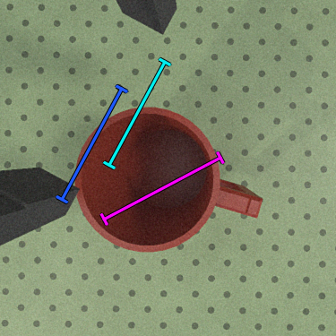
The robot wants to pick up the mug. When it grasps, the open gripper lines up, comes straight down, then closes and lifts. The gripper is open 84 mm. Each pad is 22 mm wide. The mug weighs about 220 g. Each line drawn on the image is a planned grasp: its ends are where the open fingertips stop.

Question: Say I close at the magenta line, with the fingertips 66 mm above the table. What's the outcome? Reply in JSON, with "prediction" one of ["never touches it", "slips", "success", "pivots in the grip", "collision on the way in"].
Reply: {"prediction": "success"}
